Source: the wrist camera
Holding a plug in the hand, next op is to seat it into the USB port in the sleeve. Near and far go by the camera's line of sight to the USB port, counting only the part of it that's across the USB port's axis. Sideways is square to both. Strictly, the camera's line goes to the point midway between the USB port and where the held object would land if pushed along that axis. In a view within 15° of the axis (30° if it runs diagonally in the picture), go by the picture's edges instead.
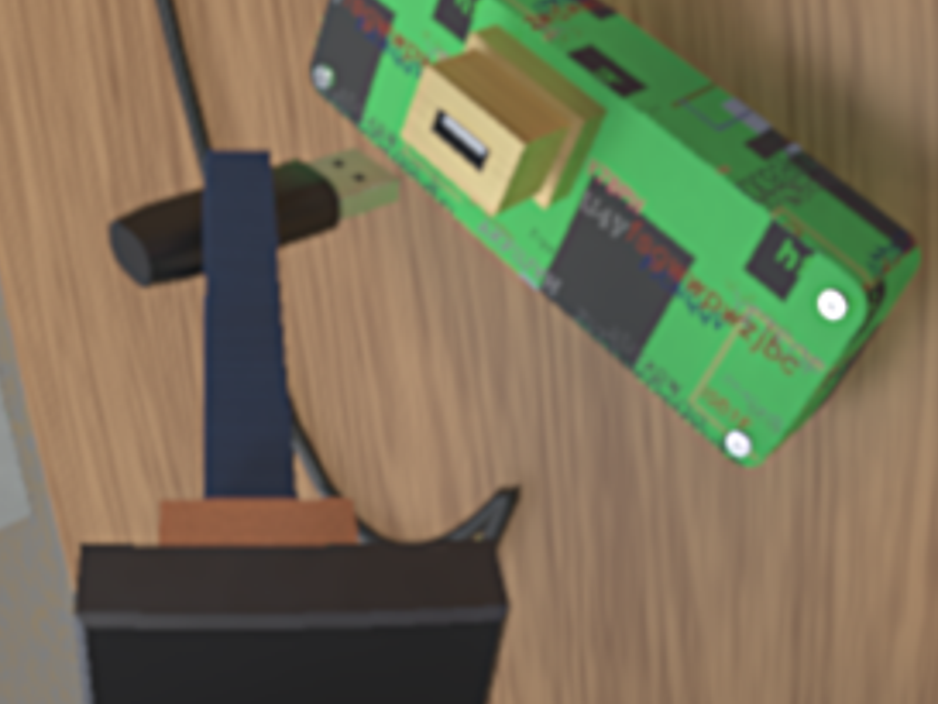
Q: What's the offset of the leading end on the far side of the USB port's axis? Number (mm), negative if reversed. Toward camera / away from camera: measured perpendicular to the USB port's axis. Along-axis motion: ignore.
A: 0.8

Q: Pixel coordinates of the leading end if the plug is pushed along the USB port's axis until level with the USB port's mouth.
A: (456, 140)

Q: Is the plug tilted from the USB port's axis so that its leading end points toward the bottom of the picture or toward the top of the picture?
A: Down

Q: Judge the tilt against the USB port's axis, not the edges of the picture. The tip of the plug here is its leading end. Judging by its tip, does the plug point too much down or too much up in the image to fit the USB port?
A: down

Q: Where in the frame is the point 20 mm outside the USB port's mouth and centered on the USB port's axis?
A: (376, 174)

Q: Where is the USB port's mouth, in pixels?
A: (459, 140)

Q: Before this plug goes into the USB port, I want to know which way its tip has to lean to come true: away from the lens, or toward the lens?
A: Away from the lens

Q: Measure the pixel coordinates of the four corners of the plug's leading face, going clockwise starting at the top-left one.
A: (354, 146), (400, 177), (398, 201), (352, 170)

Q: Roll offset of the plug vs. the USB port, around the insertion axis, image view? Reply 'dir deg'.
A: ccw 15

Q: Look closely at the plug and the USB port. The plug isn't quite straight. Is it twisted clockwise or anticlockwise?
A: anticlockwise

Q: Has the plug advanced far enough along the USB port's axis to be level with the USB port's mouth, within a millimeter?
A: No

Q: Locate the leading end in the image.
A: (376, 173)

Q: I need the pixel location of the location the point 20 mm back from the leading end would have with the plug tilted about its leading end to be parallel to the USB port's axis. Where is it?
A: (282, 211)
